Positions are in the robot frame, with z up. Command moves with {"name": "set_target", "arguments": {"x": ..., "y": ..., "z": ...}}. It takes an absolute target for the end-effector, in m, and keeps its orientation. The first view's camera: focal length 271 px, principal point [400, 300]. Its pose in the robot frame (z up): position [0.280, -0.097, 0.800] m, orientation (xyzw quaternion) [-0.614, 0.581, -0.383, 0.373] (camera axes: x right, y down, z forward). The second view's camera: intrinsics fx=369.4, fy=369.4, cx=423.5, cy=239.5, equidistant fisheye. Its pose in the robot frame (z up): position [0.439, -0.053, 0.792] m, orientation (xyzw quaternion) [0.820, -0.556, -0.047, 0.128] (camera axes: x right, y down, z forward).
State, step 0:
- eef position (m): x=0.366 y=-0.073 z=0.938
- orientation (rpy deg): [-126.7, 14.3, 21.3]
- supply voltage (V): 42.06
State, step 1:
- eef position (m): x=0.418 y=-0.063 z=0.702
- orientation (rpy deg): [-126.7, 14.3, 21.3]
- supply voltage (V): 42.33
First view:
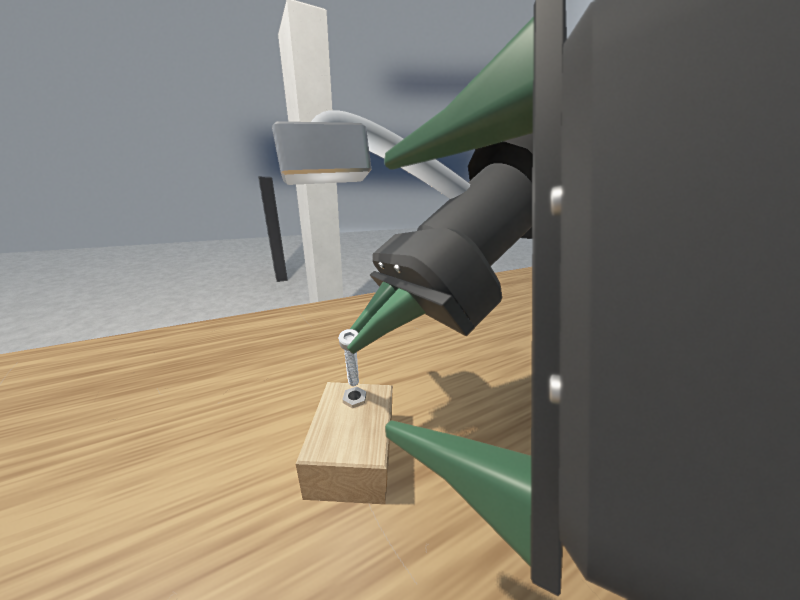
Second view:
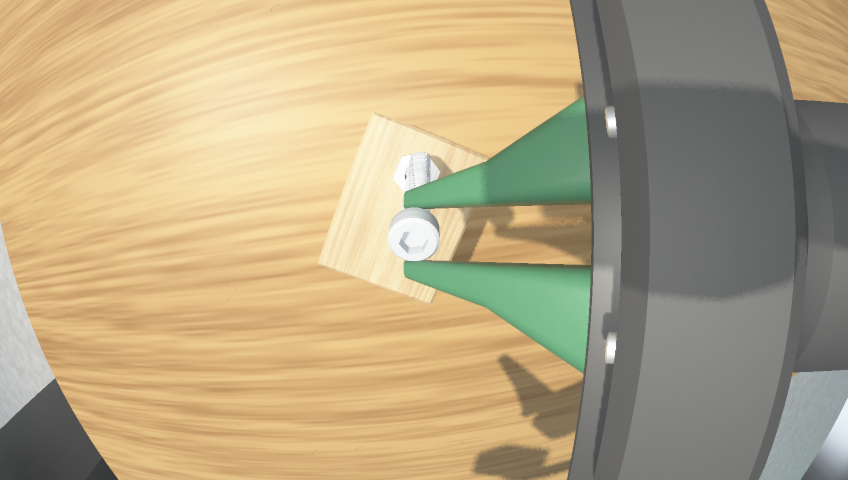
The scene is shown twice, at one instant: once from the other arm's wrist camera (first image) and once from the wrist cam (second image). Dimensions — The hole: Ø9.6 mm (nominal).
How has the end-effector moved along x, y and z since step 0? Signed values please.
x=0.052 y=0.010 z=-0.236

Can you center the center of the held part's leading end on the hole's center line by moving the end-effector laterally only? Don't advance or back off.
{"name": "set_target", "arguments": {"x": 0.413, "y": -0.064, "z": 0.702}}
